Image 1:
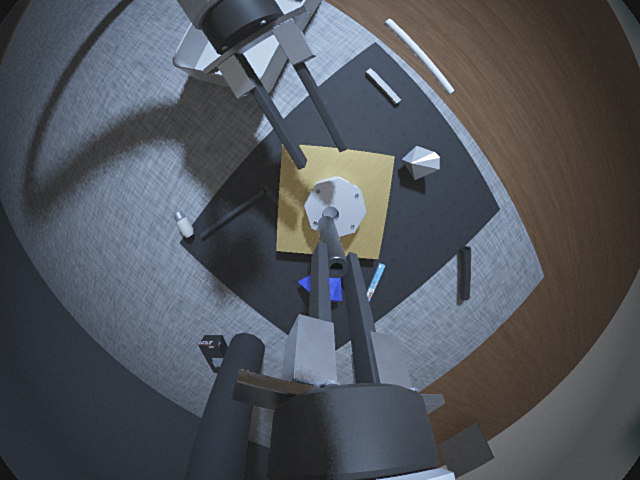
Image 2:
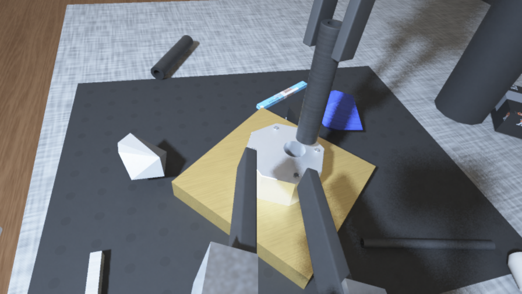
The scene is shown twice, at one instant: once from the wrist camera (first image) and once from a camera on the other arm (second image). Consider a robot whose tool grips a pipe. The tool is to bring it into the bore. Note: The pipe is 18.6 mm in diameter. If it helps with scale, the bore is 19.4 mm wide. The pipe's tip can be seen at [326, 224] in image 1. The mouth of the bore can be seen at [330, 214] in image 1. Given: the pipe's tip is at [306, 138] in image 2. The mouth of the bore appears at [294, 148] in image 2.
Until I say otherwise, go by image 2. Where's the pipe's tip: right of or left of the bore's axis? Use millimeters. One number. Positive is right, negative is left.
7

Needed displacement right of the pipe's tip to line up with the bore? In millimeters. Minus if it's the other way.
-7

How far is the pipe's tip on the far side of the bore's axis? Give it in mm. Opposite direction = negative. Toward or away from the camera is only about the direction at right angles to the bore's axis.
7

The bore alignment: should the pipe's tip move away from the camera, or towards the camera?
towards

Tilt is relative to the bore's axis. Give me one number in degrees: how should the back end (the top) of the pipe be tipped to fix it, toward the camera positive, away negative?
+5.0°

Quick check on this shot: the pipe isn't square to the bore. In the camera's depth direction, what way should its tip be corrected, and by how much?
Away from the camera, 5.0°
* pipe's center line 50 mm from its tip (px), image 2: [319, 86]
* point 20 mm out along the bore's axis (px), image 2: [298, 132]
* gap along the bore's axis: 10 mm
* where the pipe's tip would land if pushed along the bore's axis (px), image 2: [304, 145]
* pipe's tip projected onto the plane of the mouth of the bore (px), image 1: [325, 221]

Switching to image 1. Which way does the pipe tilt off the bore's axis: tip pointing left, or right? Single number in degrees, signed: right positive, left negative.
-2.5

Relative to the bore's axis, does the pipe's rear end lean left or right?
right
